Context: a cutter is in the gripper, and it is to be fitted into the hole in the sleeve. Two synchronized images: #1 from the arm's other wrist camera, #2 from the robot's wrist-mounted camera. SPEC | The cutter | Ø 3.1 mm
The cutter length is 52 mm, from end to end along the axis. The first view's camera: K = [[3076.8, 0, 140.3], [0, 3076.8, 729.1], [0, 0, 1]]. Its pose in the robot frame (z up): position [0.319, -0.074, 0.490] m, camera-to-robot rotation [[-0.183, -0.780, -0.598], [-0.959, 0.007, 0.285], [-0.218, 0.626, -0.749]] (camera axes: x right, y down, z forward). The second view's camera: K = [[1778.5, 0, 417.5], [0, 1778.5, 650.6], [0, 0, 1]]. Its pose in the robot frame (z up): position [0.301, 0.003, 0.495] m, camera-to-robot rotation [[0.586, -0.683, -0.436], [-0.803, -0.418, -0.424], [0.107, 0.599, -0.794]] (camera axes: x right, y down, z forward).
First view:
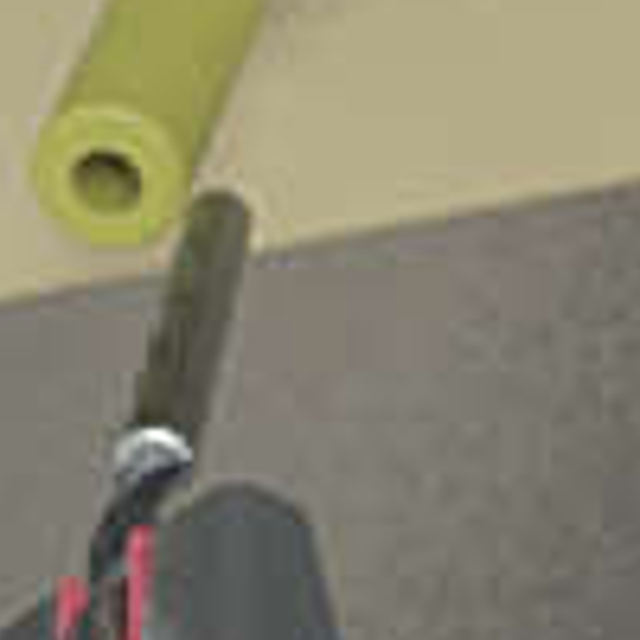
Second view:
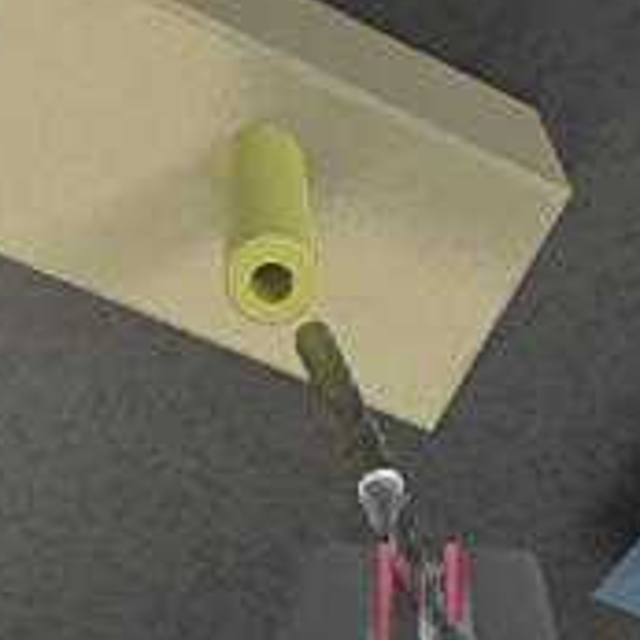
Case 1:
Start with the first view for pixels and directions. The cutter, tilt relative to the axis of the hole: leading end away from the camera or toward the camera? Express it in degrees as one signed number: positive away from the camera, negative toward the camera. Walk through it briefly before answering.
If it were straight, the cutter would be seen about 32° from end-on
It's seen about 25° from end-on
Its rear end leans 32 - 25 = 7° toward the camera, so its leading end points away from the camera
So: 7
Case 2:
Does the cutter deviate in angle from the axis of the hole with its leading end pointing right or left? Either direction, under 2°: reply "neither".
Left
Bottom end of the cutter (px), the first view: (219, 218)
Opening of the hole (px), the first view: (106, 182)
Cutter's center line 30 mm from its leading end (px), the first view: (131, 552)
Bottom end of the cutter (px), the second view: (312, 337)
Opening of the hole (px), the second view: (272, 282)
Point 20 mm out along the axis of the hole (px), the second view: (284, 413)
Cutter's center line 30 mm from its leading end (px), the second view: (404, 544)
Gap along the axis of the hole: 0.3 mm
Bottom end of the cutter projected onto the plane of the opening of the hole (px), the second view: (312, 335)
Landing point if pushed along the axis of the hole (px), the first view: (220, 215)
